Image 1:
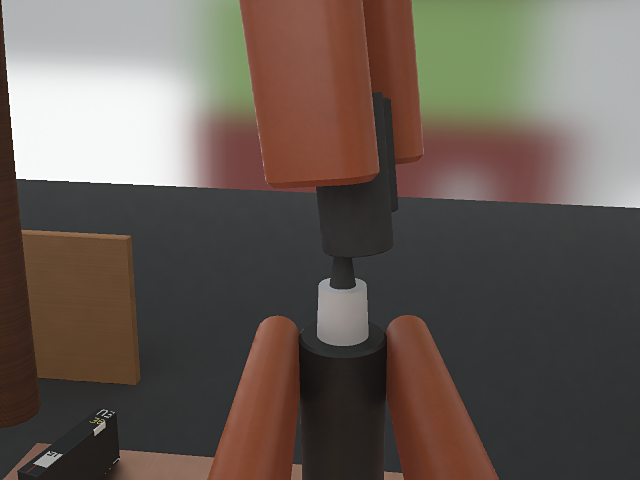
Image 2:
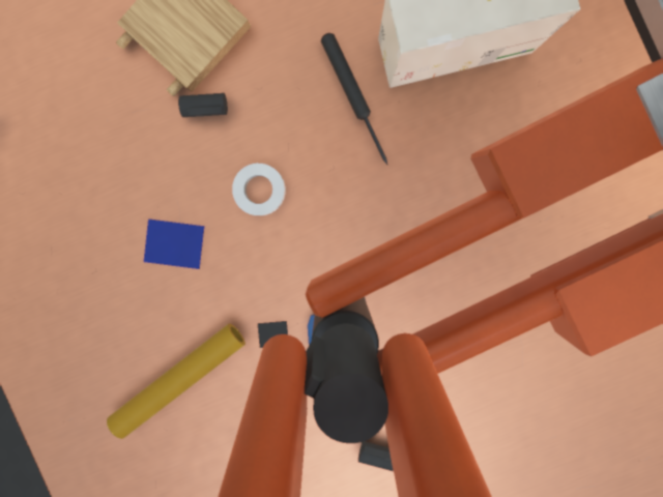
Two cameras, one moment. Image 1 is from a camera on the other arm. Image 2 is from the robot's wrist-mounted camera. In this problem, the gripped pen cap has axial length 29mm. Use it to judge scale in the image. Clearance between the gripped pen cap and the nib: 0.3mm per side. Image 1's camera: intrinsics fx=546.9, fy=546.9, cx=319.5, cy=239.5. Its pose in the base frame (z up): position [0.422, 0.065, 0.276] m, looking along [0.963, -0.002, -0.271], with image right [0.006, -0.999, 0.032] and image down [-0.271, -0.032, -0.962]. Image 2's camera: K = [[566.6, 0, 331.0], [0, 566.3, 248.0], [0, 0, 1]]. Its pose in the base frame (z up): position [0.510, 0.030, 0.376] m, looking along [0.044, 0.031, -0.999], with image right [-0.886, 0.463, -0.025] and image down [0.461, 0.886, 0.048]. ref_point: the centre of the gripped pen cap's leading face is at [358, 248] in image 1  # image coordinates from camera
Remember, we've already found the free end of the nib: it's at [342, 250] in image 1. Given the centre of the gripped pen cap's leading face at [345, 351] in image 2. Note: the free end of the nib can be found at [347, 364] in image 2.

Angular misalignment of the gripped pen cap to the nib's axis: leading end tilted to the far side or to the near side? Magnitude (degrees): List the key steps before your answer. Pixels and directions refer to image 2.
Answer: If it were straight, the gripped pen cap would be seen about 15° from end-on
It's seen about 21° from end-on
Its rear end leans 21 - 15 = 6° to the far side, so its leading end points to the near side
So: Near side, 6 degrees
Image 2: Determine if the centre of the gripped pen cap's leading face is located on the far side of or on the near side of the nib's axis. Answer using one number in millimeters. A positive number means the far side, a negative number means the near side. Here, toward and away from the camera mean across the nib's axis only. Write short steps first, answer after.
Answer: Image 2: leading end at [345, 351], nib at [347, 364]
Image 1: leading end at [358, 248], nib at [342, 250]
Let g be the gap along the axis, d the offset away from image 2's camera, and s the offset to the right in image 2
s ≈ 0.0 mm
In image 2 it looks -2.8 mm out along the axis: 0.28 g + 0.96 d = -2.8
In image 1 it looks 0.5 mm out along the axis: 0.95 g + 0.1 d - 0.28 s = 0.5
Solving: g = 0.9 mm, d = -3.2 mm
So: -3.2
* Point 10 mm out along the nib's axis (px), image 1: [342, 200]
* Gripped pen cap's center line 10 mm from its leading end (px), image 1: [353, 197]
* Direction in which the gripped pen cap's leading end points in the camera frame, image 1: [0.10, 0.97, 0.24]
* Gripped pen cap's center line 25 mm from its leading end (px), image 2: [350, 399]
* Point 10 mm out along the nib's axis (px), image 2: [348, 377]
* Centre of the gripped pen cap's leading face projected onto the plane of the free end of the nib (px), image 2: [345, 350]
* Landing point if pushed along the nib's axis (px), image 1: [358, 252]
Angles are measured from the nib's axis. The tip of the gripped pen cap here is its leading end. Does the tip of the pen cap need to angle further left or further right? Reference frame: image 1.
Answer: Further left
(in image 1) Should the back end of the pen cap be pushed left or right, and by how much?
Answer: Right, 5°
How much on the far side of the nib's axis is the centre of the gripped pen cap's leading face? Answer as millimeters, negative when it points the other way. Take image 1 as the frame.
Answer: -1.0
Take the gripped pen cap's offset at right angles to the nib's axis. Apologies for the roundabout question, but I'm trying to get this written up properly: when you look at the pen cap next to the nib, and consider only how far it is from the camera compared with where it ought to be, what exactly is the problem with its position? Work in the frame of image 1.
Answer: It's too close to the camera
